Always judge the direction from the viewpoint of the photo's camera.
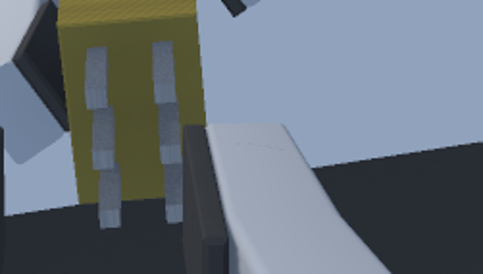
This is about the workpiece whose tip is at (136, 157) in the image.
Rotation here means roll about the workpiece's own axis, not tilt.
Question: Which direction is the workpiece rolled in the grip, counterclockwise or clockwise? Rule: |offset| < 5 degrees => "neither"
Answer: clockwise
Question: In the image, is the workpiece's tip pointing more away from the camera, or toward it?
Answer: toward
